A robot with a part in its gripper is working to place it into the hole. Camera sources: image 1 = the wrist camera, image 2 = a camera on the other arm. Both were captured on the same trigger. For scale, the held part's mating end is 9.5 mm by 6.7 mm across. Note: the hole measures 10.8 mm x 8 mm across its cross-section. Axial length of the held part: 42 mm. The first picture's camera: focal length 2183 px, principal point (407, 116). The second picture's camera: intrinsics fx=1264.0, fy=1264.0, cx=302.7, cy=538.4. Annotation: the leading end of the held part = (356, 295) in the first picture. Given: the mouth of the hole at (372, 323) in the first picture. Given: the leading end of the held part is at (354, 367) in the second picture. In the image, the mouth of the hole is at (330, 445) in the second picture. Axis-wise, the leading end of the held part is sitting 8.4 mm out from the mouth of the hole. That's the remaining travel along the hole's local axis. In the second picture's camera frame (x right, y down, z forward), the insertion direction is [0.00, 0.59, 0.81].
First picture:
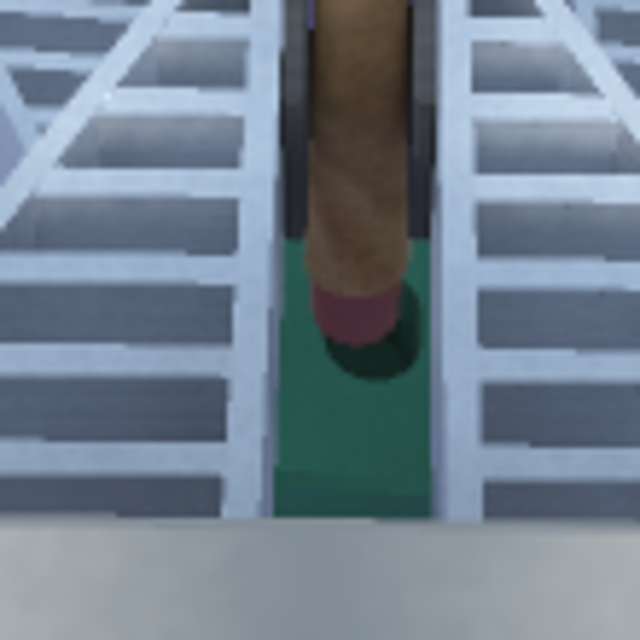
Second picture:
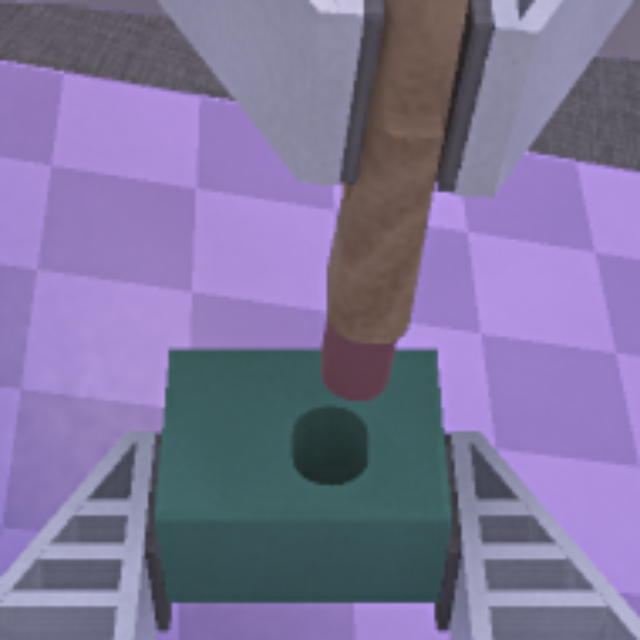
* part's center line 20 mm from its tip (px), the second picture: (384, 207)
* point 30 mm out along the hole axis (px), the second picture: (336, 214)
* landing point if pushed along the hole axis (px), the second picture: (351, 423)
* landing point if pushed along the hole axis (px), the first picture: (344, 352)
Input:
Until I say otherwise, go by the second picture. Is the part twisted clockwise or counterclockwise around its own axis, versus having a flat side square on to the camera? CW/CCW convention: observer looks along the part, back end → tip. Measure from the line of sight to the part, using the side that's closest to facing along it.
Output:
counterclockwise
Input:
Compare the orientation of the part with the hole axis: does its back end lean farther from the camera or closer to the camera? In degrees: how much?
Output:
1° farther
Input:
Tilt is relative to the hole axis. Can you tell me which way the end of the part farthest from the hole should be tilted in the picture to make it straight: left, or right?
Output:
Left
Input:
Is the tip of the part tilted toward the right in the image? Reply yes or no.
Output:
no
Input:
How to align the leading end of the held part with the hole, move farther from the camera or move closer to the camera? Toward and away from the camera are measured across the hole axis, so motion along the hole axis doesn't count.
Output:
closer
